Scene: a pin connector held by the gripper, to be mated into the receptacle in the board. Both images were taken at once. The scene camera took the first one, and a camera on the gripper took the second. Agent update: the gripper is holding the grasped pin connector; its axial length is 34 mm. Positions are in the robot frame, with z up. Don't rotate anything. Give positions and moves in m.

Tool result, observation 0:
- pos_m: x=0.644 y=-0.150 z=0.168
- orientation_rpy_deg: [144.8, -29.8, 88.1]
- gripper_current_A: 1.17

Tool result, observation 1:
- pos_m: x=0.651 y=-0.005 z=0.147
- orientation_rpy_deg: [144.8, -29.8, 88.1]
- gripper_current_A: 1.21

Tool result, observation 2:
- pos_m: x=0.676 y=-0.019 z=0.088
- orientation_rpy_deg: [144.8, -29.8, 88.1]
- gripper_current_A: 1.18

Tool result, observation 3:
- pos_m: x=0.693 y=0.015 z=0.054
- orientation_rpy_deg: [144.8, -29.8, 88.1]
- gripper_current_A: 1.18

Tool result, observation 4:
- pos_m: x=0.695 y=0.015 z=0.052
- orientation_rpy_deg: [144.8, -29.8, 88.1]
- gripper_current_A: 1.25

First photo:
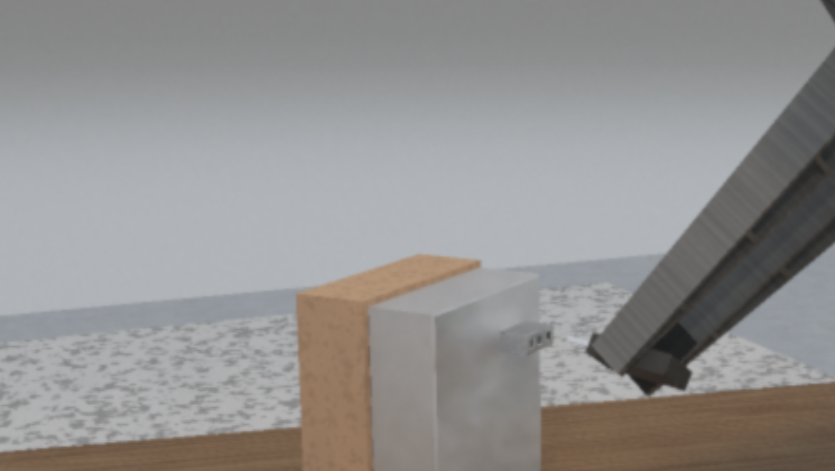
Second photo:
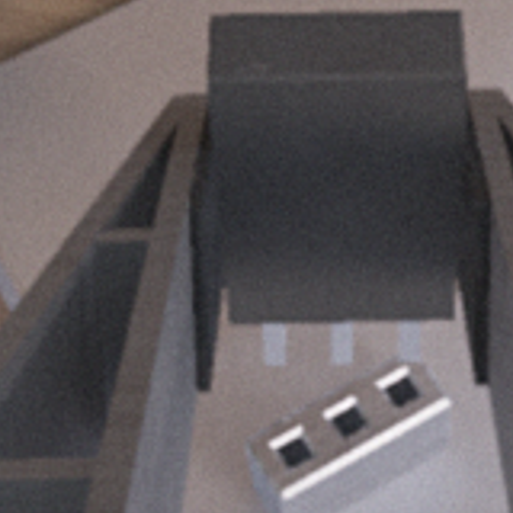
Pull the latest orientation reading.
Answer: [144.8, -29.8, 88.1]
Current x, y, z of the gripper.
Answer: x=0.695 y=0.015 z=0.052
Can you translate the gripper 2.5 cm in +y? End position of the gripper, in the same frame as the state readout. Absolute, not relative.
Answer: x=0.695 y=0.040 z=0.052
